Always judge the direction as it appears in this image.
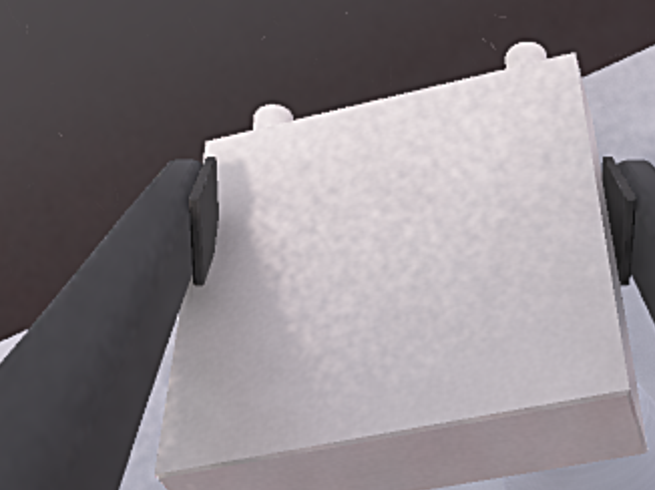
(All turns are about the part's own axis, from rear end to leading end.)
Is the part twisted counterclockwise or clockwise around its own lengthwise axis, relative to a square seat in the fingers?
Counterclockwise
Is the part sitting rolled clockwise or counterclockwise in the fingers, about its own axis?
Counterclockwise
